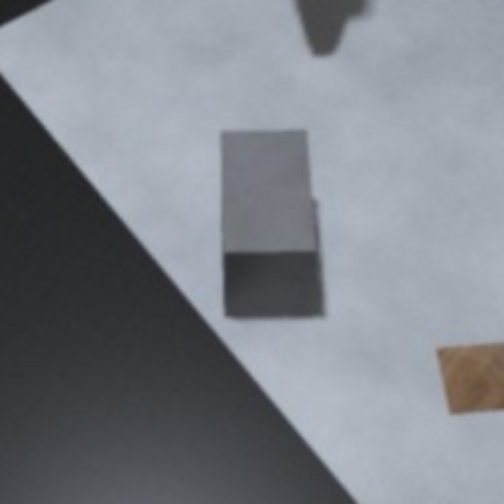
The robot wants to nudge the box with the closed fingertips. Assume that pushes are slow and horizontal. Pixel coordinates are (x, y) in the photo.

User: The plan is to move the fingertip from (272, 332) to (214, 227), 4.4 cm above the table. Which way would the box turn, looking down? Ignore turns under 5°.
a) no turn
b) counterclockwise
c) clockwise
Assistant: c
